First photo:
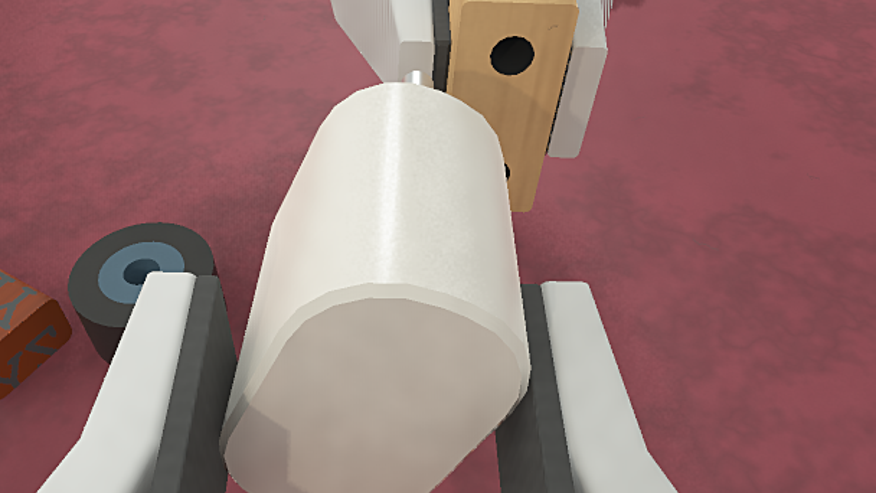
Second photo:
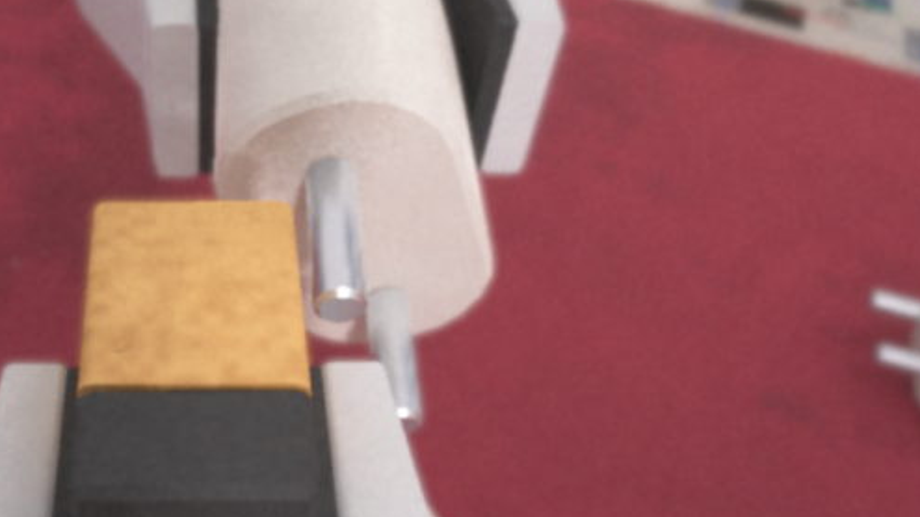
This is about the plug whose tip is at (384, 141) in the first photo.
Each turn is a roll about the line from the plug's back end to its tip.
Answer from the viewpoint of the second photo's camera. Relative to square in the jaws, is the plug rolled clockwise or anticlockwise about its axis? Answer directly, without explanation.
Anticlockwise
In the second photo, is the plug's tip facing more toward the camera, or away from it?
Toward
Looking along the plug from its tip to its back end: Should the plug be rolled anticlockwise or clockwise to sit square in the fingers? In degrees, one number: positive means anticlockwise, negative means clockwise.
-24
